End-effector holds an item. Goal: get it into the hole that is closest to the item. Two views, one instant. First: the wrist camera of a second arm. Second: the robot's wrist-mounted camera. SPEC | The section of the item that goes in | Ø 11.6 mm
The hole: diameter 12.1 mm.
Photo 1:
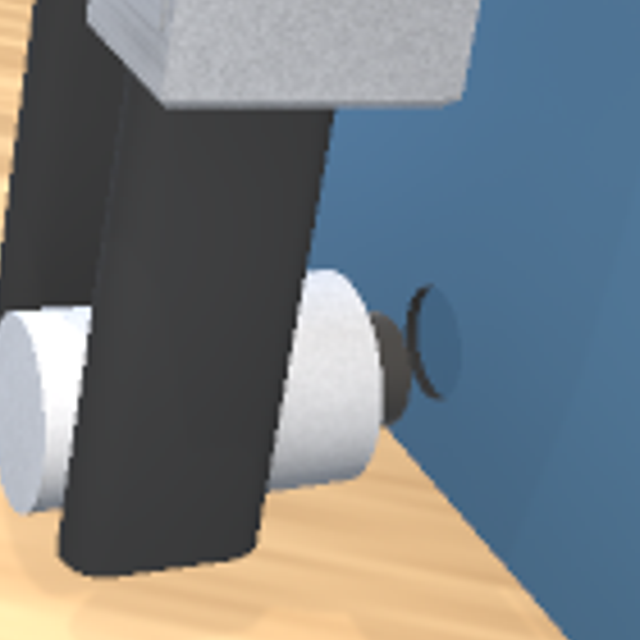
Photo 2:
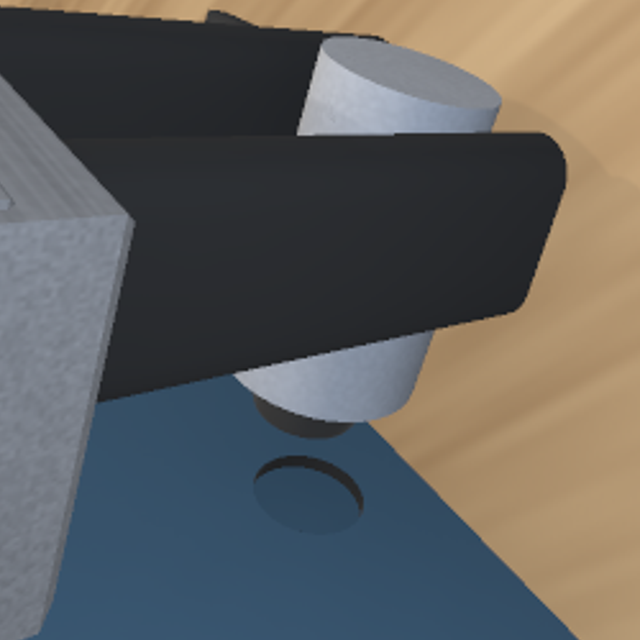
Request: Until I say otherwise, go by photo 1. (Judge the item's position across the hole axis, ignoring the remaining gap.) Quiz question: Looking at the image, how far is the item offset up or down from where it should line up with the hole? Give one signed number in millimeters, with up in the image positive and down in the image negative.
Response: -2 mm
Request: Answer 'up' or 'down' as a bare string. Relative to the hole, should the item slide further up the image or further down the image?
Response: up
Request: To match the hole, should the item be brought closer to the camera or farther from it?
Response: Farther
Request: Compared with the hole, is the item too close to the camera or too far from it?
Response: Too close
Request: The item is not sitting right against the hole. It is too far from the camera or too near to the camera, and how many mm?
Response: Too near to the camera, by 4 mm.
